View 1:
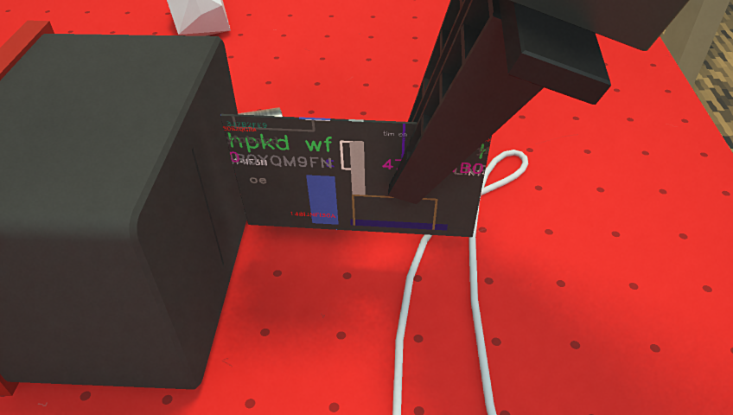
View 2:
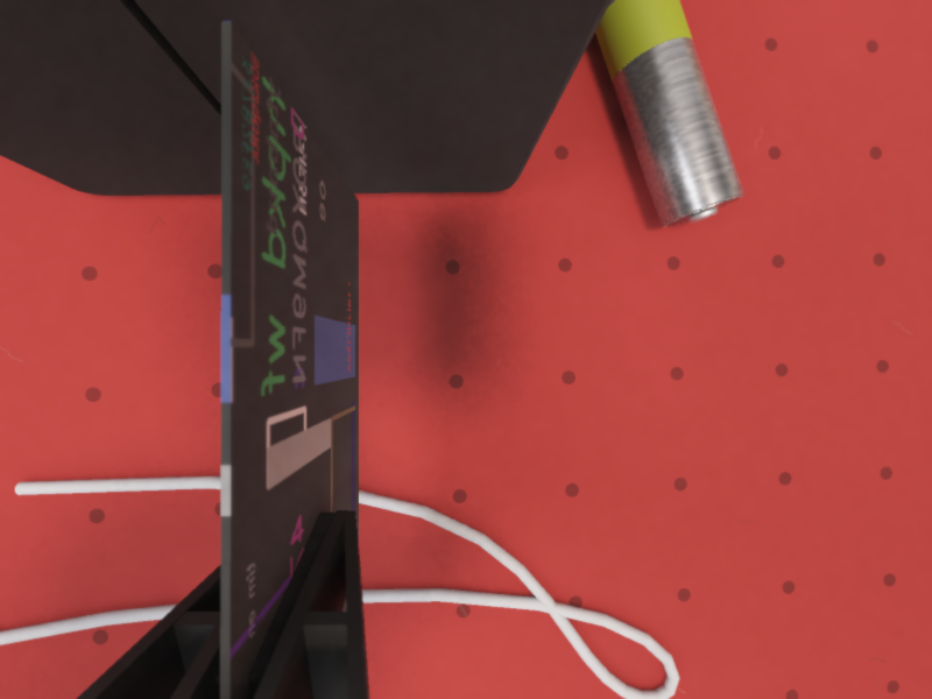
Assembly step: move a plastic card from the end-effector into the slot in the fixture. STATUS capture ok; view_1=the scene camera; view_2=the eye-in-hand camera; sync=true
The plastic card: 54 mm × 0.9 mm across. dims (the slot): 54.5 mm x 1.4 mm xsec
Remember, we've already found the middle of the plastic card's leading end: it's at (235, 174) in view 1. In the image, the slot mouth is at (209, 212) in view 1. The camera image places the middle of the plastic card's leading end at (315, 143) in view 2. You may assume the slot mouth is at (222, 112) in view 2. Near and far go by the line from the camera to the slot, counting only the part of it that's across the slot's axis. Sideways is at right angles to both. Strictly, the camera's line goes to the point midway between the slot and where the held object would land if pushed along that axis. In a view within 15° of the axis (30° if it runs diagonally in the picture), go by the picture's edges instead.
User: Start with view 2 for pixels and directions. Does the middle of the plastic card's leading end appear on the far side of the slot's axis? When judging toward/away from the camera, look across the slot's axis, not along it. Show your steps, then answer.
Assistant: View 2: leading end at (315, 143), slot at (222, 112)
View 1: leading end at (235, 174), slot at (209, 212)
Let g be the gap along the axis, d the offset away from view 2's camera, and s the offset to the right in view 2
s ≈ 12.8 mm
In view 2 it looks 2.2 mm out along the axis: 0.91 g + 0.41 d - 0.03 s = 2.2
In view 1 it looks -13.5 mm across the axis (down is positive): 0.88 d - 0.47 s = -13.5
Solving: g = 6.7 mm, d = -8.5 mm
So: No
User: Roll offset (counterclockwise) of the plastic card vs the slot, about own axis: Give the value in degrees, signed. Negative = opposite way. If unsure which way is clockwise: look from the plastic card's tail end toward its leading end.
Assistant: 5
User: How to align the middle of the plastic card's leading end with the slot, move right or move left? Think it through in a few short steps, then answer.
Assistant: Leading end at (315, 143), slot at (222, 112)
Gap along the axis ≈ 6.6 mm
Pushed straight in, it lands at (314, 98)
Its miss has a component of 93.1 px right
Scale that way ≈ 7.25 px/mm
Offset = 93.1 / 7.25 = 12.8 mm
So: Left
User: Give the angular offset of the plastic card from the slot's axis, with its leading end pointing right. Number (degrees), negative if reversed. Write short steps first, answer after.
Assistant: Leading end at (315, 143)
50 mm back along its center line: (315, 484)
If it were straight, that would be at (327, 484)
The difference has a component of 12.0 px left
At about 7.14 px/mm, that's 12.0 / 7.14 = 1.7 mm
Its tail end leans asin(1.7 / 50) = 2° that way, so its leading end points right
So: 2
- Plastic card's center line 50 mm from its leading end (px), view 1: (377, 181)
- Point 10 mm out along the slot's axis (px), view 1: (238, 213)
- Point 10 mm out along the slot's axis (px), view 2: (225, 177)
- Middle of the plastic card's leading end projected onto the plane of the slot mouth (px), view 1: (217, 174)
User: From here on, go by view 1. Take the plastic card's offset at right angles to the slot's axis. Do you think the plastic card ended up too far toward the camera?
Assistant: No
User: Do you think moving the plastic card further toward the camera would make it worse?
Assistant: No
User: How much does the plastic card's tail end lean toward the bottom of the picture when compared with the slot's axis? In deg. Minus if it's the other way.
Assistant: 1
